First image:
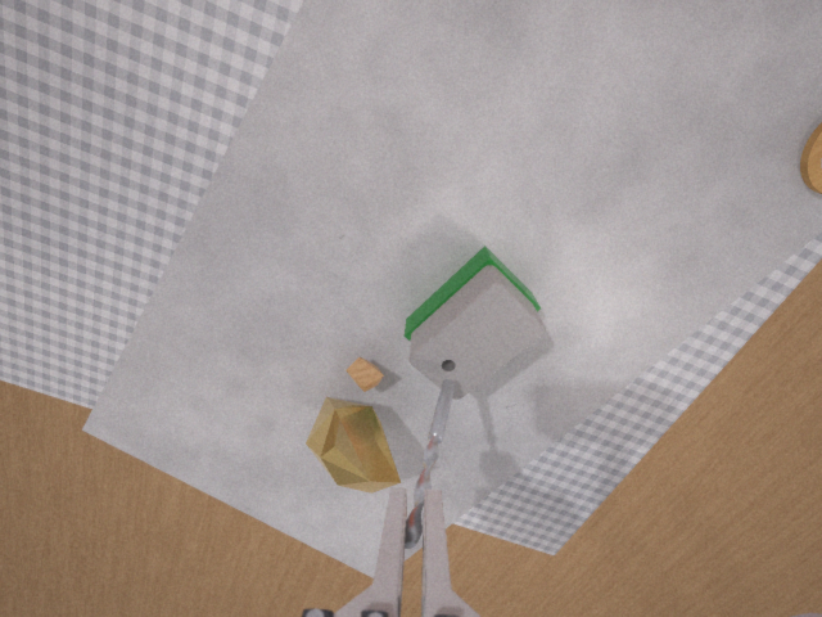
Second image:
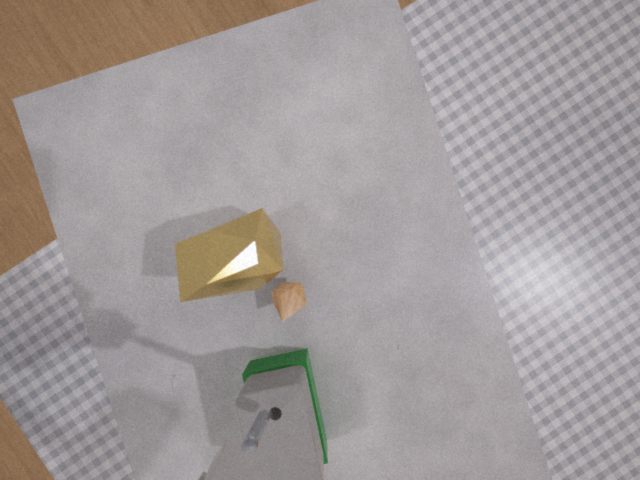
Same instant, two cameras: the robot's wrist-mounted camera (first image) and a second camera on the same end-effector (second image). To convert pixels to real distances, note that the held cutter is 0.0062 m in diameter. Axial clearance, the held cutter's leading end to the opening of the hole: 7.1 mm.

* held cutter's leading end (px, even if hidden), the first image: (448, 383)
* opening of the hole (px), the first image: (448, 365)
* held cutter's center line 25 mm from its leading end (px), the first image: (439, 421)
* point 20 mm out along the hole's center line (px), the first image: (450, 390)
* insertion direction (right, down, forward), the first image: [0.05, -0.43, 0.90]
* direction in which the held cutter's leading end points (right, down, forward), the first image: [0.24, -0.51, 0.82]
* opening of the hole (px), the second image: (275, 413)
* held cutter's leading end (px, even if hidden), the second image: (264, 415)
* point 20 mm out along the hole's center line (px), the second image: (268, 438)
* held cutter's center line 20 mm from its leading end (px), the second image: (256, 431)
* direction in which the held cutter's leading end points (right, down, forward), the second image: [-0.02, 0.22, 0.97]
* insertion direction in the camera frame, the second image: [0.00, 0.00, 1.00]
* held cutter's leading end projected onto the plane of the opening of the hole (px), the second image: (266, 408)
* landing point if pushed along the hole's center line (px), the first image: (448, 374)

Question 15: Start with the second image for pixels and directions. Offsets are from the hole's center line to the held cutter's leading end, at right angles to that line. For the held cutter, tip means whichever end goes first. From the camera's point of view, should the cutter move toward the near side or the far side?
Toward the far side.

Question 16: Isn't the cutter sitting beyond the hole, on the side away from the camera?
No

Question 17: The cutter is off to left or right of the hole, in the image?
Left

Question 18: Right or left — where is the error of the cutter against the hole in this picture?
Left

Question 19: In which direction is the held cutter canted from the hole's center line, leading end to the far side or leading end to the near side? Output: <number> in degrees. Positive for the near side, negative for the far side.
-13
